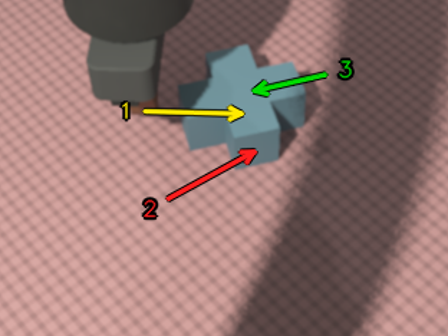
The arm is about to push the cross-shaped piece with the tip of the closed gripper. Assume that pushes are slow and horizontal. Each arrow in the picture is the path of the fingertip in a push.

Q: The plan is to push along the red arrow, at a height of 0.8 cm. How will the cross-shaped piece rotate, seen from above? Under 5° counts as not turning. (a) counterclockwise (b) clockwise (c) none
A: a
